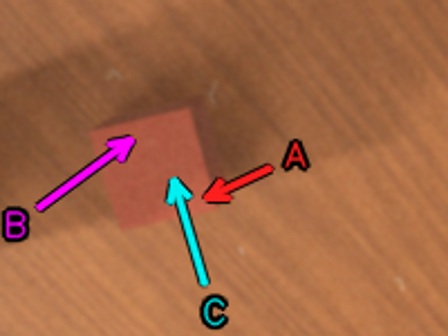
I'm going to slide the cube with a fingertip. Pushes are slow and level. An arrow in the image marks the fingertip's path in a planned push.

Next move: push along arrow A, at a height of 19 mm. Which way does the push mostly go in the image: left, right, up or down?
left

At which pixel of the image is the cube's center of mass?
(162, 161)

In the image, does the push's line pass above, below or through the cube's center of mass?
Below it

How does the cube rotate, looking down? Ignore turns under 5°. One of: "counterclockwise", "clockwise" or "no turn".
clockwise
